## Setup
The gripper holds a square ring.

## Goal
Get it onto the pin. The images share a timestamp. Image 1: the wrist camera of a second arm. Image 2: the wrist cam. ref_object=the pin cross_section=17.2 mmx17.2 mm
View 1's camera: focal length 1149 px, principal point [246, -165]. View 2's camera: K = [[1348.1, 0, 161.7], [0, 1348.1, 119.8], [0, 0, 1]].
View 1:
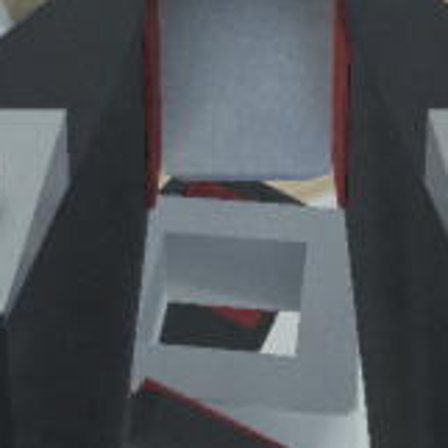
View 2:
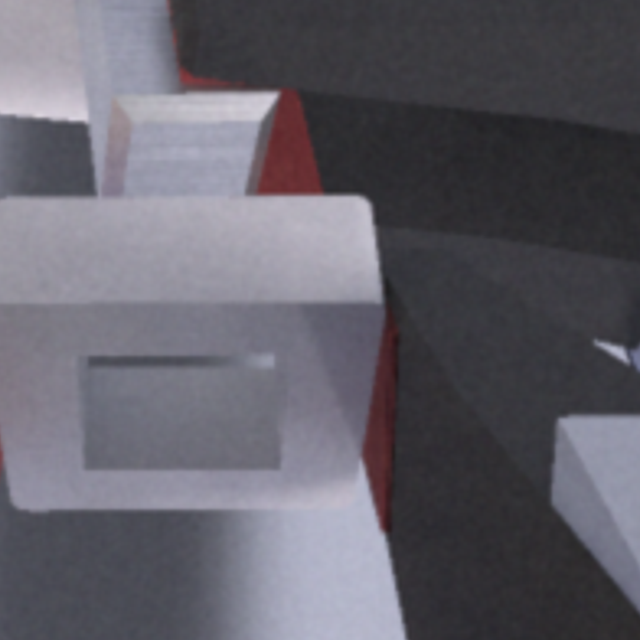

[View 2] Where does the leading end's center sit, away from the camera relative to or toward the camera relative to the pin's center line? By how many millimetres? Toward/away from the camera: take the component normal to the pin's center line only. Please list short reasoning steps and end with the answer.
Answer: View 2: leading end at [180, 310], pin at [189, 166]
View 1: leading end at [225, 289], pin at [246, 148]
Let g be the gap along the axis, d the offset away from view 2's camera, and s the offset to the right in view 2
s ≈ -3.2 mm
In view 2 it looks 12.9 mm out along the axis: 0.74 g + 0.67 d + 0.01 s = 12.9
In view 1 it looks -2.5 mm across the axis (right is positive): 0.97 d - 0.23 s = -2.5
Solving: g = 20.5 mm, d = -3.3 mm
Answer: toward, 3.3 mm
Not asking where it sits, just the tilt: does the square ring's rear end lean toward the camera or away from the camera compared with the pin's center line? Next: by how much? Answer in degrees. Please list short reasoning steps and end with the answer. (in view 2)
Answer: If it were straight, the square ring would be seen about 54° from end-on
It's seen about 53° from end-on
Its rear end leans 54 - 53 = 1° toward the camera, so its leading end points away from the camera
Answer: toward, 1 deg
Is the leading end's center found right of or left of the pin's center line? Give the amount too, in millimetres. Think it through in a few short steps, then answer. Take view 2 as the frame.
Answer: Leading end at [180, 310], pin at [189, 166]
Gap along the axis ≈ 20.5 mm
Pushed straight on, it lands at [154, 150]
Its miss has a component of 31.4 px left
Scale that way ≈ 9.67 px/mm
Offset = 31.4 / 9.67 = 3.2 mm
Answer: left, 3.2 mm
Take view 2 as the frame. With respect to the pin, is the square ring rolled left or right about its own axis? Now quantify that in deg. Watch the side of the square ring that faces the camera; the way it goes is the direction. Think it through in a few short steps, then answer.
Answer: Across its leading end, its midline runs from [7, 311] to [355, 310]
Matched to the pin, that would run from [6, 298] to [352, 323]
So it's rolled about 7° left
Answer: left, 7 deg
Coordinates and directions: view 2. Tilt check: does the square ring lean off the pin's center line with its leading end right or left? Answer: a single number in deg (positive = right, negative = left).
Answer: 7
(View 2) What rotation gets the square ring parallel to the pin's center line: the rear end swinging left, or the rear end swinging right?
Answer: right
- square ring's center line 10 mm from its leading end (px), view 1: [226, 354]
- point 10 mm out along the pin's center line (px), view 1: [246, 229]
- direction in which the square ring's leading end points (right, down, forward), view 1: [-0.01, -0.93, -0.37]
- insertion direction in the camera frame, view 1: [0.00, -0.97, -0.25]
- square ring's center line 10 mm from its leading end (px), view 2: [181, 404]
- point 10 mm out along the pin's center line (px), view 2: [202, 240]
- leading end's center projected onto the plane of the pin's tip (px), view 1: [224, 130]
